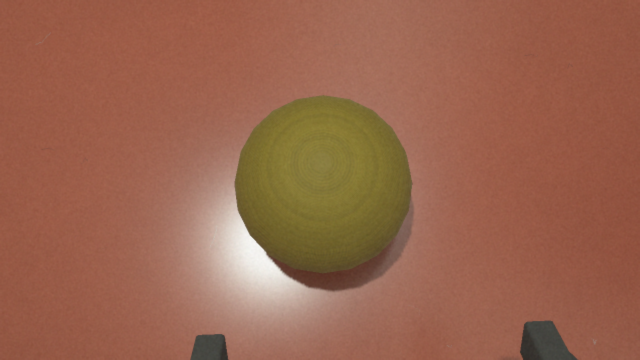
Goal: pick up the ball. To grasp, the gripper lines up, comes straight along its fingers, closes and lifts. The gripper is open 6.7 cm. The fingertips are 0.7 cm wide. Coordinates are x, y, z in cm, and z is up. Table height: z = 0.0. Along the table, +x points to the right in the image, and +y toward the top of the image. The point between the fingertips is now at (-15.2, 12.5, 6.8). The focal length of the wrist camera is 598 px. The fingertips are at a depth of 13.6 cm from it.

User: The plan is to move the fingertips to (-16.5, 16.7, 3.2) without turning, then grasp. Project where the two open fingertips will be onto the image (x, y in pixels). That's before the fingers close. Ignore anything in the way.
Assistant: (207, 198) and (428, 189)

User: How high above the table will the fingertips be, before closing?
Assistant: 3.2 cm

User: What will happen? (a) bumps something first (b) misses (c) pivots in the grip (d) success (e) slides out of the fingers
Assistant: d

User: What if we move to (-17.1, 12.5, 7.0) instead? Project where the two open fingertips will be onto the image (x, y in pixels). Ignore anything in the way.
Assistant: (141, 349) and (438, 337)

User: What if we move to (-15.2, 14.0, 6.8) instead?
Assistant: (229, 284) and (515, 272)
